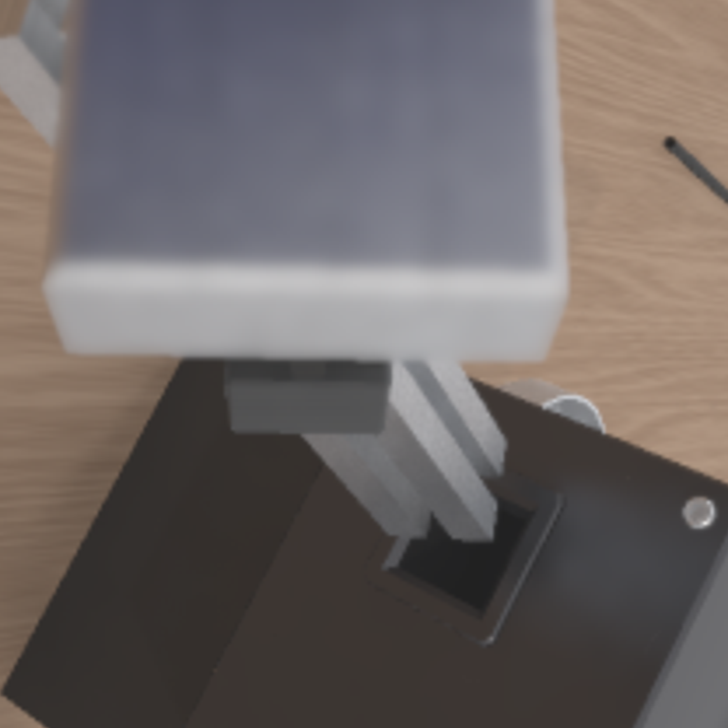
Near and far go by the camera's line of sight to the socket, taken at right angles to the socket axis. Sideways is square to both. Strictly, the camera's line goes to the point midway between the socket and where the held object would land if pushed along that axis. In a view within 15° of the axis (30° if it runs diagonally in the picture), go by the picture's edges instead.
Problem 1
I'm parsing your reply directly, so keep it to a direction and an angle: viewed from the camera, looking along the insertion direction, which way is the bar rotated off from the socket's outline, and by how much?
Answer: counterclockwise 23°
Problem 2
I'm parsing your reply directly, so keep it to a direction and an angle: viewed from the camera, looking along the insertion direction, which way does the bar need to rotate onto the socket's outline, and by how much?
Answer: clockwise 23°
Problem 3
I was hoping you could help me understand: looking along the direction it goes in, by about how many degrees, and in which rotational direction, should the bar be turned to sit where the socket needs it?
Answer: 23° clockwise
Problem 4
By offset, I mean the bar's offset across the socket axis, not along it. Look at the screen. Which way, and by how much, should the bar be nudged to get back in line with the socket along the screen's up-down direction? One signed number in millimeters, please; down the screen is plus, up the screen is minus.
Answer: +5.0 mm
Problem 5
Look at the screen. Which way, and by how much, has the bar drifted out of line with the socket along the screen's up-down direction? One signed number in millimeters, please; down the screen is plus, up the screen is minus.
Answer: -5.0 mm
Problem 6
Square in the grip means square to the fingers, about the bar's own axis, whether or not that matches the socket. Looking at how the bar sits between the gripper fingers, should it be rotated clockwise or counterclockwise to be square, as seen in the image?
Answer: Counterclockwise
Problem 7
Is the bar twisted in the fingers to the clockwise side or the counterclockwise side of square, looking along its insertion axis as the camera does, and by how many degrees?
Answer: the clockwise side, 8 degrees
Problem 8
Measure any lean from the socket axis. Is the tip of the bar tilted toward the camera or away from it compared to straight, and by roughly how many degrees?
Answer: Away from the camera, 6°
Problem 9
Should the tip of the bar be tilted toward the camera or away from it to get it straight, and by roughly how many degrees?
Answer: Toward the camera, 6°
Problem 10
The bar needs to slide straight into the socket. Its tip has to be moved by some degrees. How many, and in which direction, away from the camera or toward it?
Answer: 6 degrees, toward the camera.
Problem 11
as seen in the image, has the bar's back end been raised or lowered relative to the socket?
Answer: it's been raised.
